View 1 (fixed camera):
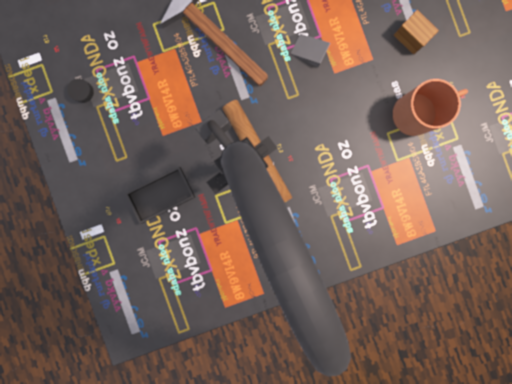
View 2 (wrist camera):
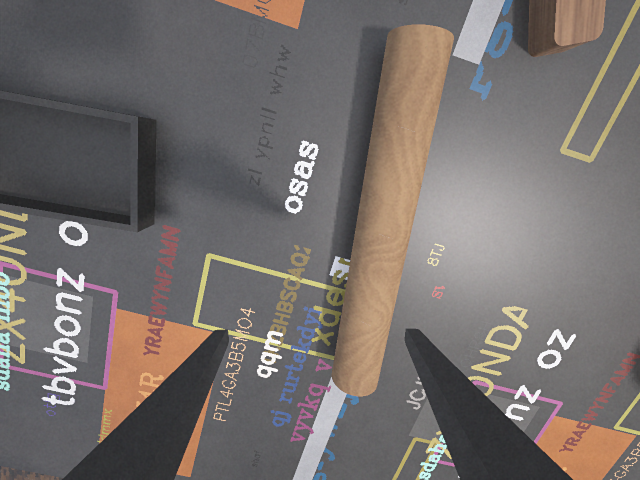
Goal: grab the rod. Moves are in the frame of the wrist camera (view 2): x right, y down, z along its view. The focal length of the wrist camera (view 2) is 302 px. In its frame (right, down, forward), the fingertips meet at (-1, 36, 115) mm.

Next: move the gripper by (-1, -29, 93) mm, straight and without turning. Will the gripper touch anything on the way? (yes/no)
yes

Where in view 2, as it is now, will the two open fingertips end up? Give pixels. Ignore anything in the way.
(268, 250) and (365, 250)
